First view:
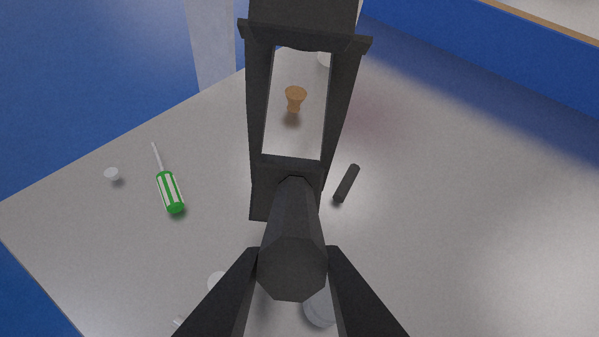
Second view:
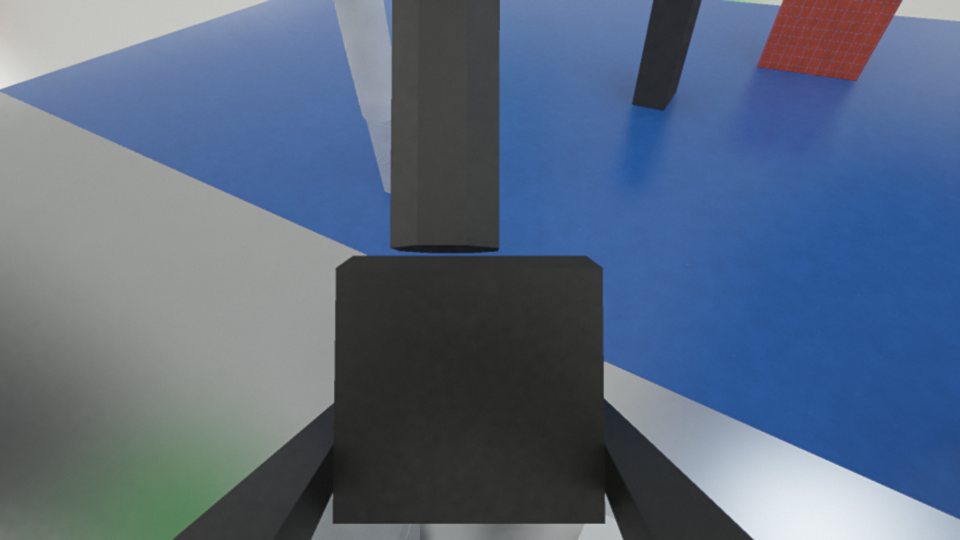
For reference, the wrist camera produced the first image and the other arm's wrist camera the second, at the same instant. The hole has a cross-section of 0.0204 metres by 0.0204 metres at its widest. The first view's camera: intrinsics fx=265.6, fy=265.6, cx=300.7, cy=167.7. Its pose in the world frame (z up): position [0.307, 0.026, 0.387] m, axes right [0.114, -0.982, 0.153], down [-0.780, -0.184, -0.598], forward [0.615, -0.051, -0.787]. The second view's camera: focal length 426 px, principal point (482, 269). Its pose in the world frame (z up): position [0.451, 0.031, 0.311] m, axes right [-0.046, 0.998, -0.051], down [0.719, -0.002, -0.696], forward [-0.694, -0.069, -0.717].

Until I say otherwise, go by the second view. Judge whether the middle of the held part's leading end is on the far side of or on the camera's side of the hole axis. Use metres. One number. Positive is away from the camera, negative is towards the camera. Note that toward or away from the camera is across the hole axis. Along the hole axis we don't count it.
0.0001

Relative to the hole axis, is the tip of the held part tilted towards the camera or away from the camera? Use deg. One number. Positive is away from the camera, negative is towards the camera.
0
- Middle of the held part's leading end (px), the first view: (294, 193)
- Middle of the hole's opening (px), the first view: (294, 192)
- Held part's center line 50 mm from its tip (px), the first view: (293, 226)
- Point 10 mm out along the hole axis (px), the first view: (294, 196)
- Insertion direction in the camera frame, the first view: [-0.02, -0.18, 0.98]
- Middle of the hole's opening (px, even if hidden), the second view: (446, 260)
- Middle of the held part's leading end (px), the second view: (446, 249)
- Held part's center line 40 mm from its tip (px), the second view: (447, 46)
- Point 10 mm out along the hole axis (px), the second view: (447, 208)
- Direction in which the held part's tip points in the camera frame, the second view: [0.00, 1.00, -0.03]
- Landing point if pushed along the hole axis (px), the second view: (446, 260)
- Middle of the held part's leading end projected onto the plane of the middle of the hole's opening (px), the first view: (294, 192)
